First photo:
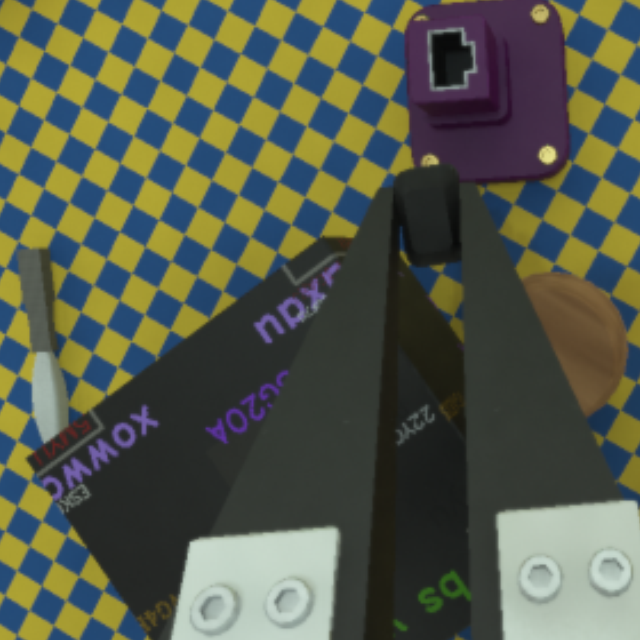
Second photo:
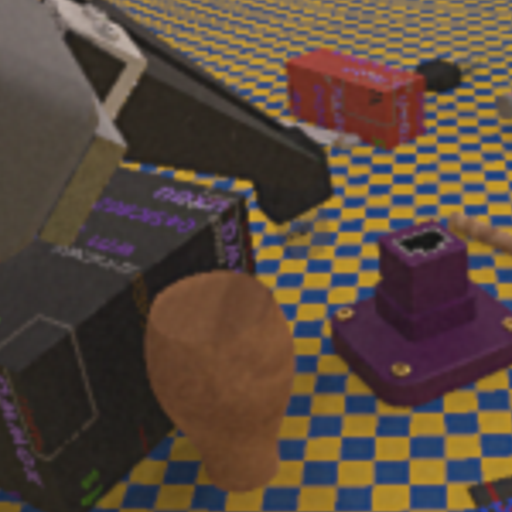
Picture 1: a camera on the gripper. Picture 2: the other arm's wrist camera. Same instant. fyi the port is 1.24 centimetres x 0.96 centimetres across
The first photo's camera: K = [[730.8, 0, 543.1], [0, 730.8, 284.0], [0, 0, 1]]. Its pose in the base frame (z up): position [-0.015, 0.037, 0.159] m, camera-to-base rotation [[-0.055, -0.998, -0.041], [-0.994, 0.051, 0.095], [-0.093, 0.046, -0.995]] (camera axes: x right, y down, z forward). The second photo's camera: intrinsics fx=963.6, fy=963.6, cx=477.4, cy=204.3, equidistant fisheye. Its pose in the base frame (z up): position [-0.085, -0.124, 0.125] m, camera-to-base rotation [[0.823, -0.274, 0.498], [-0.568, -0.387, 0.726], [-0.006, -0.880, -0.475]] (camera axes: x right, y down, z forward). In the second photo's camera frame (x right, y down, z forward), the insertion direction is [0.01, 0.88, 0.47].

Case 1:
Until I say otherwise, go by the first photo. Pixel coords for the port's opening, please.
x=447, y=59
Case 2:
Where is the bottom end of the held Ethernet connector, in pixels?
x=440, y=203
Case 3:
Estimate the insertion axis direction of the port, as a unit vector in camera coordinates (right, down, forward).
[0.09, -0.05, 0.99]
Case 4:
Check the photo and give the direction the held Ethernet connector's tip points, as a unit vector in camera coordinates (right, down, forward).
[-0.07, -0.19, 0.98]
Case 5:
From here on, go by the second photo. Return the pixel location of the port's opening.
x=422, y=240
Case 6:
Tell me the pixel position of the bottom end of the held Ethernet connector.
x=306, y=245
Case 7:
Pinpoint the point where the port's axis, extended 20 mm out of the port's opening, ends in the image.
x=419, y=175
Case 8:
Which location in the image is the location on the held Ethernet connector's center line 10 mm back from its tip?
x=299, y=216
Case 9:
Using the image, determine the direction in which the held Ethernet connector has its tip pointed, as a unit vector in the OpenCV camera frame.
[0.05, 0.75, 0.66]
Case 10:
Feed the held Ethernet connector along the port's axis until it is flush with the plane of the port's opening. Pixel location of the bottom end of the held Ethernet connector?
x=309, y=275
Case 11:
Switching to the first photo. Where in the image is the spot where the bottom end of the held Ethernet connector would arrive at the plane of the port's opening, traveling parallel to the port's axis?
x=449, y=206
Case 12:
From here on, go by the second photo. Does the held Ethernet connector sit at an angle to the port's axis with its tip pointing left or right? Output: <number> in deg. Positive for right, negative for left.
+4
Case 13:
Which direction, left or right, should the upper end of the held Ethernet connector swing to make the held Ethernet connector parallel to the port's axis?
Right
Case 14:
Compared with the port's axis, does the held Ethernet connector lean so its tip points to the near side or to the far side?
Far side
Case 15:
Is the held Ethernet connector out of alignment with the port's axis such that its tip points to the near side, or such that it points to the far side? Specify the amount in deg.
Far side, 12°
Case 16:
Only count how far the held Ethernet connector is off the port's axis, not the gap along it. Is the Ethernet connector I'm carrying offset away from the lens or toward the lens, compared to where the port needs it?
It's offset toward the lens.
